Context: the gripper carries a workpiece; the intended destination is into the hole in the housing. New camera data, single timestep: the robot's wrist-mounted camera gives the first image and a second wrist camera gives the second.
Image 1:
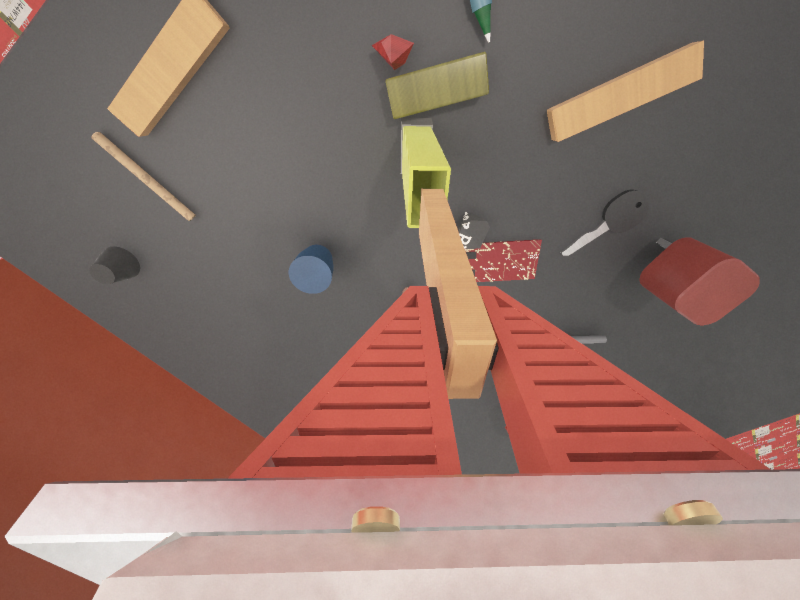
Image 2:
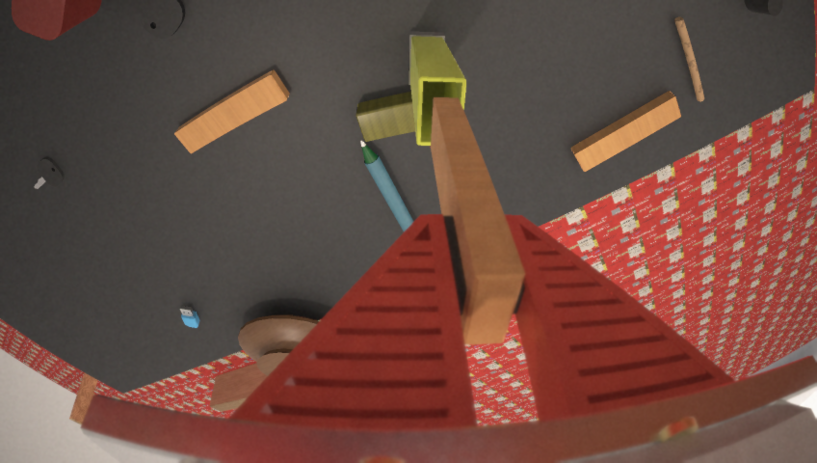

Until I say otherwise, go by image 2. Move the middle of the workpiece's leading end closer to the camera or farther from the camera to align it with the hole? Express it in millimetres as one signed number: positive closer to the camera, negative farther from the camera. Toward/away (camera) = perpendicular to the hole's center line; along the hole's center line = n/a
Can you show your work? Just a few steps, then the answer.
Image 2: leading end at (444, 122), hole at (440, 113)
Image 1: leading end at (430, 211), hole at (428, 199)
Let g be the gap along the axis, d the offset away from image 2's camera, and s the offset to the right in image 2
s ≈ 0.2 mm
In image 2 it looks 3.2 mm out along the axis: 0.38 g + 0.92 d = 3.2
In image 1 it looks 4.4 mm out along the axis: 0.38 g - 0.93 d = 4.4
Solving: g = 10.0 mm, d = -0.6 mm
So: -0.6
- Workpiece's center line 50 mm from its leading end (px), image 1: (448, 289)
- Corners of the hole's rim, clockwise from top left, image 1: (413, 170), (447, 170), (441, 225), (410, 225)
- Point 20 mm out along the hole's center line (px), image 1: (433, 220)
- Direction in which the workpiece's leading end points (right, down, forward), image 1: [-0.02, -0.62, 0.78]
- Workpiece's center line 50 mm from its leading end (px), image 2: (467, 214)
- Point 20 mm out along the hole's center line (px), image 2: (447, 137)
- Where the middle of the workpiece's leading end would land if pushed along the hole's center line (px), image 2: (441, 111)
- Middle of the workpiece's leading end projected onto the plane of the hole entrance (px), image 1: (427, 201)
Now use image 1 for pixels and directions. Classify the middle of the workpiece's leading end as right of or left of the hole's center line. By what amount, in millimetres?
Left, 0.2 mm
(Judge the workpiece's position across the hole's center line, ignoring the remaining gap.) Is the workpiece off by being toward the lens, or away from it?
Away from the lens, 0.7 mm.
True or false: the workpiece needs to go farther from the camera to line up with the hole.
False
